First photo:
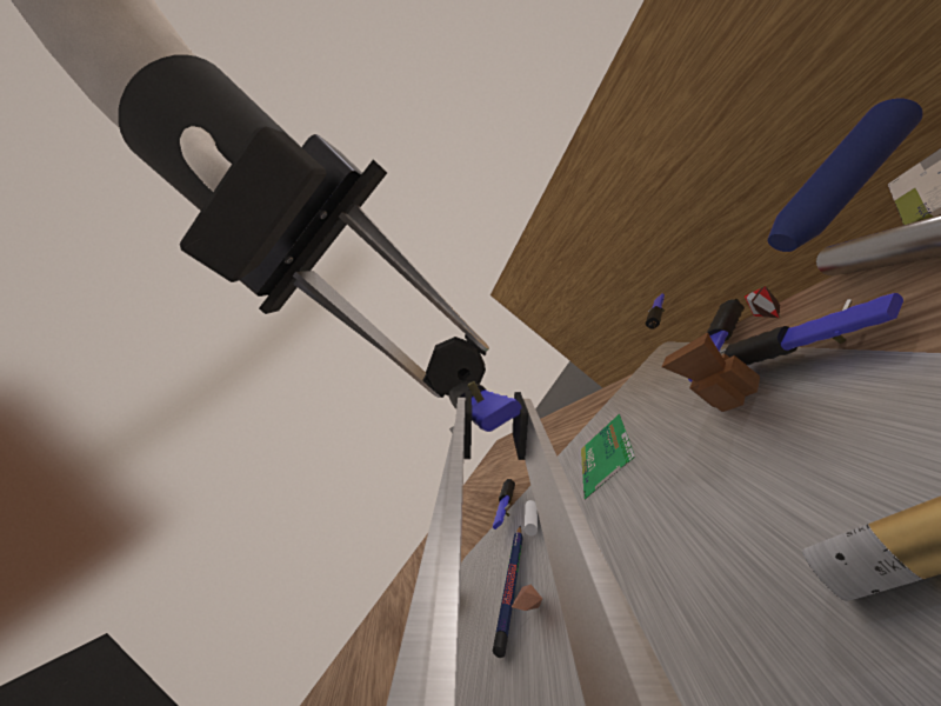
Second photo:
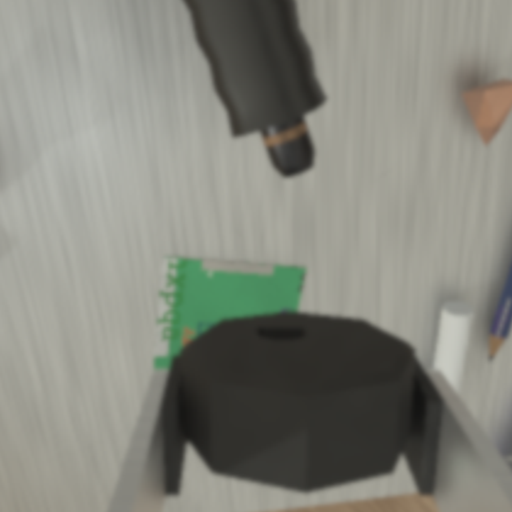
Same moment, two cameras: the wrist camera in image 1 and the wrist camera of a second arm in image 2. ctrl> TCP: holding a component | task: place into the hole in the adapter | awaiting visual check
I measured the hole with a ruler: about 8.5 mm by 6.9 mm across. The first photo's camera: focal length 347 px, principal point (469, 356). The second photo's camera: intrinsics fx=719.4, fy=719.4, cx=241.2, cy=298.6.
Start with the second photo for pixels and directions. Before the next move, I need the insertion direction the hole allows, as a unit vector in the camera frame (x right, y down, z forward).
[0.00, 0.96, 0.27]
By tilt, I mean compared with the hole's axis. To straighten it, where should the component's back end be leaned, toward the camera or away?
It should be leaned away from the camera.
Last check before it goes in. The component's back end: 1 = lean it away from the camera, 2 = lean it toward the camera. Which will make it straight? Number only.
1
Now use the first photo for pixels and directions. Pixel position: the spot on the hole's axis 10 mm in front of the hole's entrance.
(463, 380)
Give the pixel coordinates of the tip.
(461, 394)
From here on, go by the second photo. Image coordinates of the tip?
(298, 171)
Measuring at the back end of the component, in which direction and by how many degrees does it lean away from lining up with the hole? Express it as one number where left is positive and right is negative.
+20.1°
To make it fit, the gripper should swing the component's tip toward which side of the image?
Left
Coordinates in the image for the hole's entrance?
(282, 331)
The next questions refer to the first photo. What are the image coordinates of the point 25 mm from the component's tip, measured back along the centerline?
(468, 398)
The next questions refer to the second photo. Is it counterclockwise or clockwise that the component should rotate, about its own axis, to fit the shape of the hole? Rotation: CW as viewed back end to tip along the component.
counterclockwise
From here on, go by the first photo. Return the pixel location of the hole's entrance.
(464, 374)
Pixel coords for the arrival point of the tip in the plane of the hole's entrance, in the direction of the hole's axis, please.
(462, 377)
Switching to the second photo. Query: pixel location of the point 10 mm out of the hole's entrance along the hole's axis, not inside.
(282, 274)
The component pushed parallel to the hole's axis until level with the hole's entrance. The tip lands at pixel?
(295, 330)
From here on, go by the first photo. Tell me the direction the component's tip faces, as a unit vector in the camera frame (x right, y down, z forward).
[-0.17, 0.03, 0.98]
